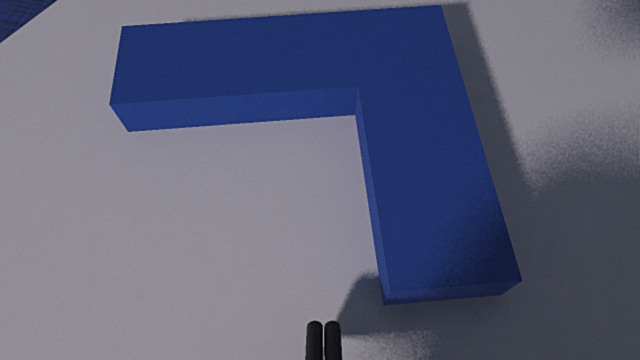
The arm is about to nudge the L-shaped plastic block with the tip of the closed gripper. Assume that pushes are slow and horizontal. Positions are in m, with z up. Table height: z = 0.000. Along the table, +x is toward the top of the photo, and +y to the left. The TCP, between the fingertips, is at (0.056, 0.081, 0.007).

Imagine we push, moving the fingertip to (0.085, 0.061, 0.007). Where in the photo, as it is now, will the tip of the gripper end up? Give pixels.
(409, 210)

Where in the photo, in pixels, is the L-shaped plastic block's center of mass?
(333, 106)

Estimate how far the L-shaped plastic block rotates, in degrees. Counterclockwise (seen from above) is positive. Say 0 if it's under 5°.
12

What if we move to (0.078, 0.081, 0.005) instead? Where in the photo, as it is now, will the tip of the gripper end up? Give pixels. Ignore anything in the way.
(323, 240)

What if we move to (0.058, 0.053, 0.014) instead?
(463, 319)
